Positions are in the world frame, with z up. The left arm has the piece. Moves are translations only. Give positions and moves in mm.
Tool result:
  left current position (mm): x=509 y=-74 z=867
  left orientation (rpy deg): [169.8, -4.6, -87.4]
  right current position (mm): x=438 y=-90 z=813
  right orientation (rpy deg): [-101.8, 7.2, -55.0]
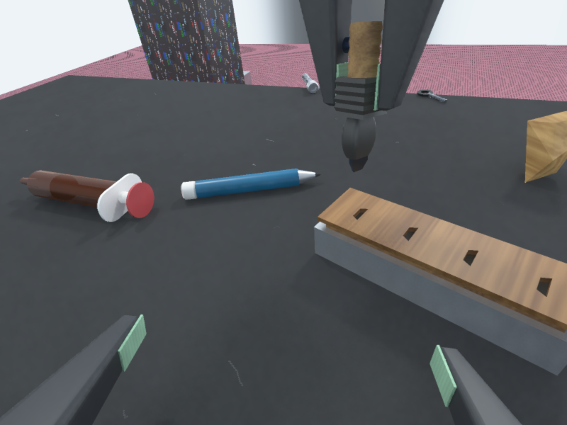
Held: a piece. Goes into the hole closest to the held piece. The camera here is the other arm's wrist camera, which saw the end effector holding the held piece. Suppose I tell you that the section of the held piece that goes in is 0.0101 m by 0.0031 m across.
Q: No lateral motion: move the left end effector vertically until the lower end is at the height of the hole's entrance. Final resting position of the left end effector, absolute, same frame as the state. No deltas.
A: x=509 y=-74 z=839

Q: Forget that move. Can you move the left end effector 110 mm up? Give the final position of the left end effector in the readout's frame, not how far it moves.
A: x=509 y=-74 z=977
